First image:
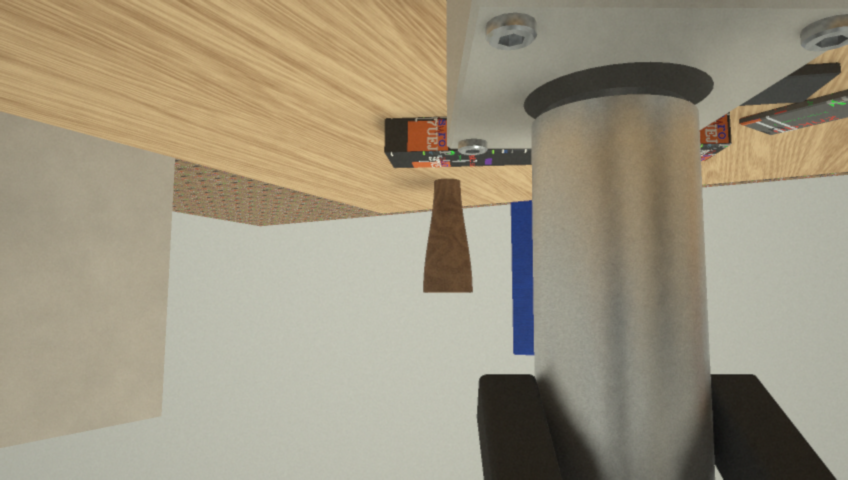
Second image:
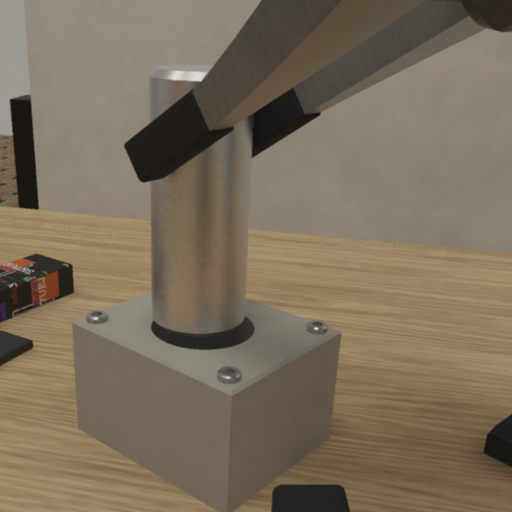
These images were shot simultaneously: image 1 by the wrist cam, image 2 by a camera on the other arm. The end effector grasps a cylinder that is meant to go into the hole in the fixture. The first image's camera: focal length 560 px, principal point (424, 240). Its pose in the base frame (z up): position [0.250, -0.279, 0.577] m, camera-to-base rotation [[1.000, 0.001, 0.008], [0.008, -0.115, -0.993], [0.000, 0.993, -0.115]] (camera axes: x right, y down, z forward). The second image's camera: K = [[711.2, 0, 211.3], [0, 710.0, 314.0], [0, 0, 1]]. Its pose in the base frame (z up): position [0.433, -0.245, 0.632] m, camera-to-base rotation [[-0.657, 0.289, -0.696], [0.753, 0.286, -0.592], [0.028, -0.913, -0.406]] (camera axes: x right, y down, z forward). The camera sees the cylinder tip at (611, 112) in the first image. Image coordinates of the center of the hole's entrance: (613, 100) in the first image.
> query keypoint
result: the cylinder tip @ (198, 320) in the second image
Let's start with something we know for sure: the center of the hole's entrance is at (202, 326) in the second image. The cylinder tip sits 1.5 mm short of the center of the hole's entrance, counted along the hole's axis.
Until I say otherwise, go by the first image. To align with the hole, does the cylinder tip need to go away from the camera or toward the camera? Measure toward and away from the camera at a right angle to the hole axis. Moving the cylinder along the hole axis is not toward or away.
Toward

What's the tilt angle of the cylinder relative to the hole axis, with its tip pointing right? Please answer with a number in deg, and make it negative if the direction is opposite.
1

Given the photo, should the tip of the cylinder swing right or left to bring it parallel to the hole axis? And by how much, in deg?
Left, 1°
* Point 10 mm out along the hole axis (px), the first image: (616, 155)
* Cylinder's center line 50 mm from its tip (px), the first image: (619, 395)
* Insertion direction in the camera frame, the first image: [0.00, -0.99, 0.11]
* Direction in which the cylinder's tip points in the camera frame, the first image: [0.01, -0.99, 0.10]
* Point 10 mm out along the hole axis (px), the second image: (203, 296)
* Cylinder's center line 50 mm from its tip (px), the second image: (200, 156)
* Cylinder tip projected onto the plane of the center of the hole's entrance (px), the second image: (198, 324)
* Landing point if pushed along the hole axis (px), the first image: (610, 103)

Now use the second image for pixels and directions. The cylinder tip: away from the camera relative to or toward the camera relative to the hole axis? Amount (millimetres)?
Away, 1.2 mm
